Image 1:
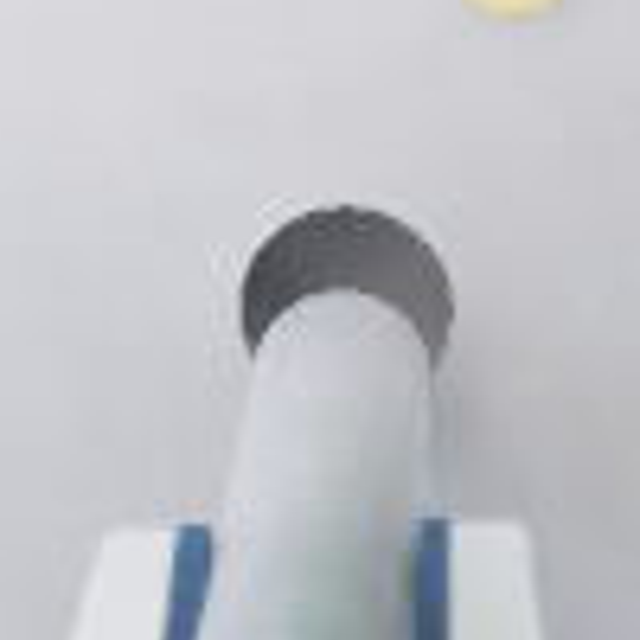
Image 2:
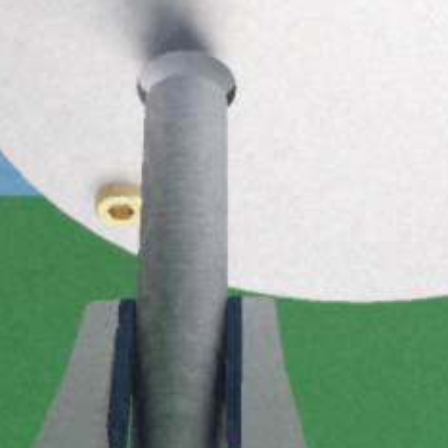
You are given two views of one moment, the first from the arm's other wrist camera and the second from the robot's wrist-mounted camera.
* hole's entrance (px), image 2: [186, 87]
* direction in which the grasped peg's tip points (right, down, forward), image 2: [-0.02, -0.79, 0.61]
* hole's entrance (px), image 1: [346, 310]
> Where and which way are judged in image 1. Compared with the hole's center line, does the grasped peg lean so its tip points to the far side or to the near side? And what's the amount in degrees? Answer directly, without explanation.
0 degrees
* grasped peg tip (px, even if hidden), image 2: [186, 96]
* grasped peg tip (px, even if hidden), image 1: [343, 368]
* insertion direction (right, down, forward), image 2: [-0.02, -0.79, 0.61]
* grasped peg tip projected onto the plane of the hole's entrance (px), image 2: [186, 74]
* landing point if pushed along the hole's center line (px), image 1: [345, 348]
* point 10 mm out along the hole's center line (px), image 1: [339, 364]
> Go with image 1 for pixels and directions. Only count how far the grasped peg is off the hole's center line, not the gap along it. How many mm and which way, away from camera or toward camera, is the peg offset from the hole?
2 mm away from the camera.
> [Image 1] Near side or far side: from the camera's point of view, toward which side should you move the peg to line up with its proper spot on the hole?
Near side
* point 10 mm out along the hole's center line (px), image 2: [185, 149]
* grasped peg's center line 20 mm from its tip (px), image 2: [183, 227]
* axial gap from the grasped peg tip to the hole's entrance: 4 mm
